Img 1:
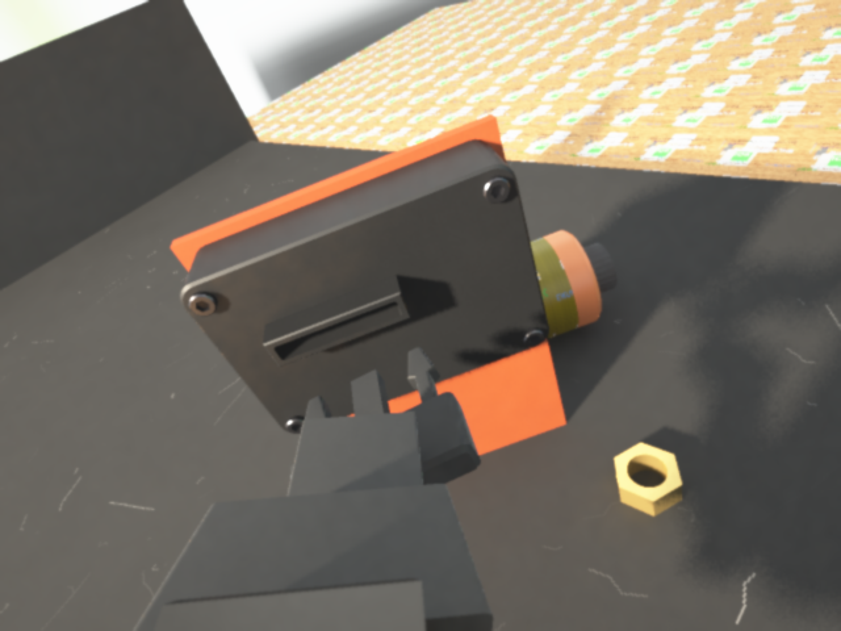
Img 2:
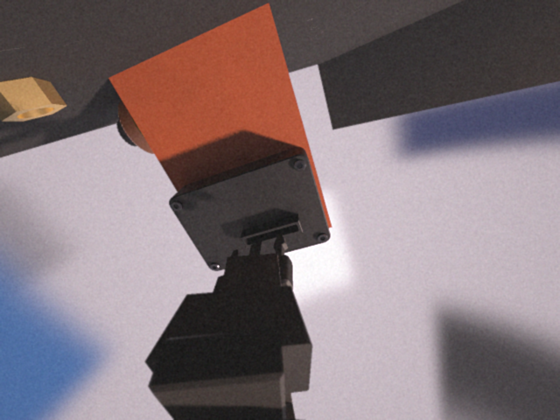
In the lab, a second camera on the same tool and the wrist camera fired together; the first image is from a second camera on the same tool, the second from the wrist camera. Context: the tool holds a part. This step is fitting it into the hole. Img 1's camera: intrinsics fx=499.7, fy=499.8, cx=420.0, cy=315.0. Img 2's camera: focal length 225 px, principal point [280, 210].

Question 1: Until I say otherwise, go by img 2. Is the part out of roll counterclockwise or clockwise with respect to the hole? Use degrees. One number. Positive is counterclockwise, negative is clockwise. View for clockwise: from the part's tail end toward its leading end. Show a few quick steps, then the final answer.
Across its leading end, its midline runs from [234, 253] to [283, 236]
Matched to the hole, that would run from [233, 251] to [284, 238]
So it's rolled about 6° counterclockwise
Final answer: +6
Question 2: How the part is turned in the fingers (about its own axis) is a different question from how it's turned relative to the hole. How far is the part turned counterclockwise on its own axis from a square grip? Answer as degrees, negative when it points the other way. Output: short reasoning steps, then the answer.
Across its leading end, its midline runs from [234, 253] to [283, 236]
Square in the fingers, that would run from [231, 245] to [286, 245]
So it's rolled about 23° counterclockwise
Final answer: +23
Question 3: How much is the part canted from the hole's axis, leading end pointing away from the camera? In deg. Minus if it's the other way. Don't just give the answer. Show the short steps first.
Leading end at [258, 245]
10 mm back along its center line: [256, 258]
If it were straight, that would be at [256, 257]
The difference has a component of 0.9 px farther from the camera
At about 1.64 px/mm, that's 0.9 / 1.64 = 0.5 mm
Its tail end leans asin(0.5 / 10) = 3° that way, so its leading end points closer to the camera
Final answer: -3
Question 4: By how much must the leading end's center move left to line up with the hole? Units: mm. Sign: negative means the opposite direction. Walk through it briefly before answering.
Leading end at [258, 245], hole at [271, 235]
Gap along the axis ≈ 14.7 mm
Pushed straight in, it lands at [261, 230]
Its miss has a component of 10.8 px left
Scale that way ≈ 1.73 px/mm
Offset = 10.8 / 1.73 = 6.2 mm
Final answer: -6.2
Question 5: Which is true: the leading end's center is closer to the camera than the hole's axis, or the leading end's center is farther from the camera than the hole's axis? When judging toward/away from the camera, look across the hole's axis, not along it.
closer
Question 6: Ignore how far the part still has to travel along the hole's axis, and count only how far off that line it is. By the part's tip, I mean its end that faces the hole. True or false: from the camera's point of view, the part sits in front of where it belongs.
True
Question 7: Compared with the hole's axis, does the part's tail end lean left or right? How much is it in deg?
0°
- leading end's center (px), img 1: [367, 380]
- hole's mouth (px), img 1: [338, 331]
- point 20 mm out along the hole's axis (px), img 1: [341, 388]
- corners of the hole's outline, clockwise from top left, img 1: [272, 347], [396, 300], [403, 315], [282, 361]
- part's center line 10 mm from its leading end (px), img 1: [372, 410]
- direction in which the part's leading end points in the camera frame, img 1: [-0.18, -0.54, 0.82]
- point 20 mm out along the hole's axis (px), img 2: [269, 257]
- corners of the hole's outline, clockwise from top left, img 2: [244, 239], [296, 224], [299, 230], [247, 245]
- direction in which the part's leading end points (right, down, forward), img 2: [0.03, -0.51, 0.86]
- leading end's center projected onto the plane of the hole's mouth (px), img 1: [362, 340]
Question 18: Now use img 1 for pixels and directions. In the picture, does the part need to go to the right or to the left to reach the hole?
It needs to go to the left.
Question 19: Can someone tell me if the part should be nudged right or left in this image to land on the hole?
It should be nudged left.
